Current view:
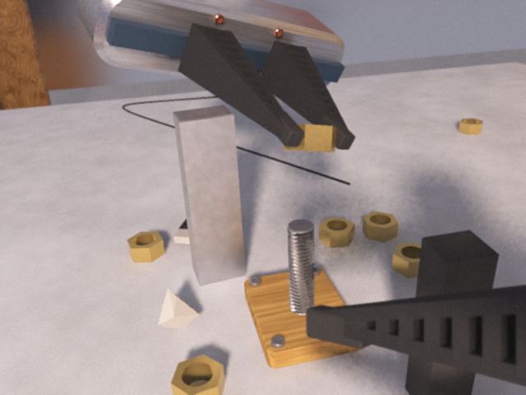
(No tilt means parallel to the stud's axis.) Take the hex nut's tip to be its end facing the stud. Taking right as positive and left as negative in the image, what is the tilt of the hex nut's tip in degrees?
-3.7°
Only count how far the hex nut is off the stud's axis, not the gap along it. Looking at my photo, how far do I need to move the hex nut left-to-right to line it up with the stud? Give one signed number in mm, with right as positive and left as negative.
-4 mm
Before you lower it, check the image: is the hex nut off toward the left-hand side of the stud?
No
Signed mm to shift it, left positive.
4 mm
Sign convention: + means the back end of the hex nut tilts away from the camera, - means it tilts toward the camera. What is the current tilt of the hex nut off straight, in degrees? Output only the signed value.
+21.2
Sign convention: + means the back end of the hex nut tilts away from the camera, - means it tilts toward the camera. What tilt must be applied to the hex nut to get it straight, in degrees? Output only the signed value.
-21.2
